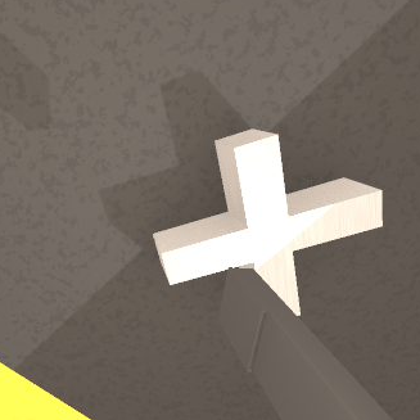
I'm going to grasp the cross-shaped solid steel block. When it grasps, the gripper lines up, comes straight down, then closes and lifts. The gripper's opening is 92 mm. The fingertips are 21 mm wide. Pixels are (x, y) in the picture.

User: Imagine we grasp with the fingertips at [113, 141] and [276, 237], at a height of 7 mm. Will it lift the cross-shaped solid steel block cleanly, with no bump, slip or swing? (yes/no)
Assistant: no
